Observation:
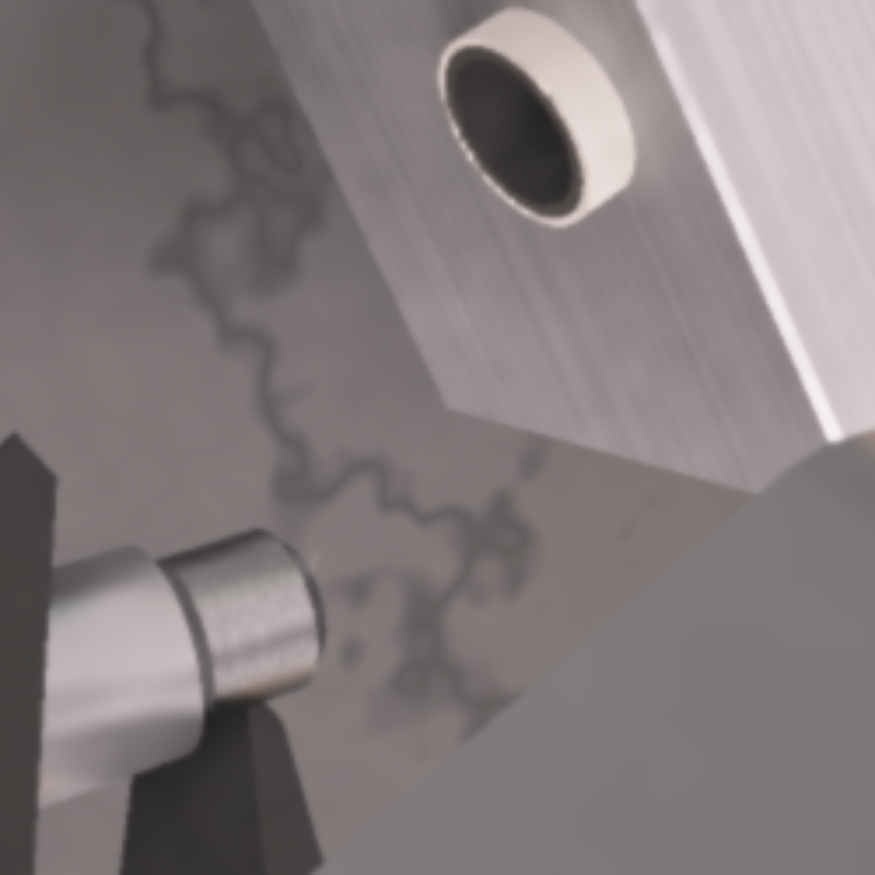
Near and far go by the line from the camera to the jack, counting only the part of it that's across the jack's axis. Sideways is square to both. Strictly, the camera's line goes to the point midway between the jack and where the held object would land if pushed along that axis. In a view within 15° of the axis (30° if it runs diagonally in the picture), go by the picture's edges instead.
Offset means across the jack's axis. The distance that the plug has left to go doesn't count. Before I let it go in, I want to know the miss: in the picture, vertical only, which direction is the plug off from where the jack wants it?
Down
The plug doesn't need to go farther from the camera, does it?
No, it doesn't.
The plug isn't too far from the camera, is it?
Yes, it is.
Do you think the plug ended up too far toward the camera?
No
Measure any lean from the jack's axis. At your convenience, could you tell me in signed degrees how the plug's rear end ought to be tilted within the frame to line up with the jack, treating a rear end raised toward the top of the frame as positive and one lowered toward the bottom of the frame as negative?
-17°
